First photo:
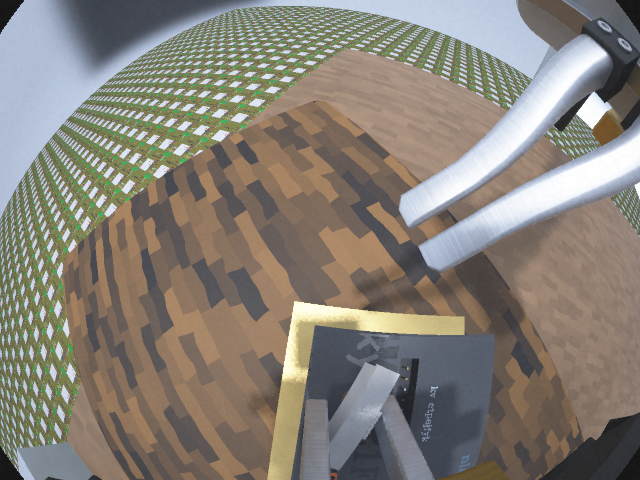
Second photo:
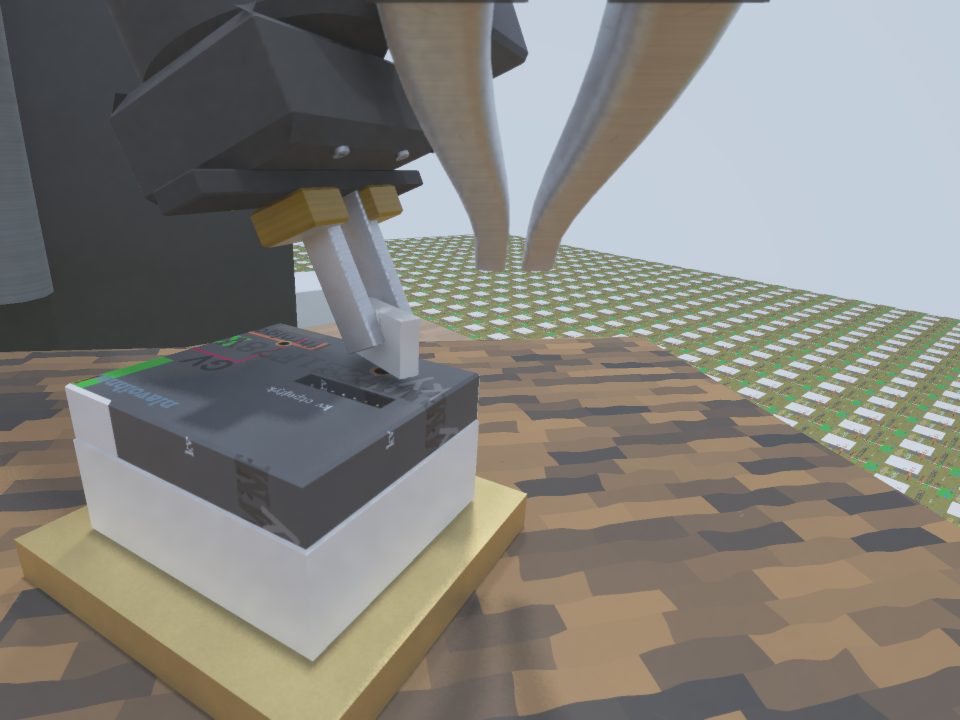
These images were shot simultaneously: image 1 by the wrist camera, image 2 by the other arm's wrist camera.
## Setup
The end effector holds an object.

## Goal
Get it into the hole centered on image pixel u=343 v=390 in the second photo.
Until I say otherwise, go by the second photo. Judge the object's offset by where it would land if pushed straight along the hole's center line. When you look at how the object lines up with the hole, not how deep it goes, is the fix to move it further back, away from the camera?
No

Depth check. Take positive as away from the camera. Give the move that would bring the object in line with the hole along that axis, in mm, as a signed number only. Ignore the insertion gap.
-17

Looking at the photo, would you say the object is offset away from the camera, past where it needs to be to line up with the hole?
Yes

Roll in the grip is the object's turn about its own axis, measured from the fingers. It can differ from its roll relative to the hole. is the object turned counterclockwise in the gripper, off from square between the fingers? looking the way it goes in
no

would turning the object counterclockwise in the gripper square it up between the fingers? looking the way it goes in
yes

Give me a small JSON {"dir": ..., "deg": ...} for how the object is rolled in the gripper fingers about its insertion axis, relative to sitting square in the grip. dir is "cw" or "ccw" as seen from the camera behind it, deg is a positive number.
{"dir": "cw", "deg": 29.7}

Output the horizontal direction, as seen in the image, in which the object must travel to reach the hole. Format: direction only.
left

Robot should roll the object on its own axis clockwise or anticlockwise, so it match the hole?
anticlockwise

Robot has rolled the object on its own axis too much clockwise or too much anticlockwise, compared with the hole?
clockwise
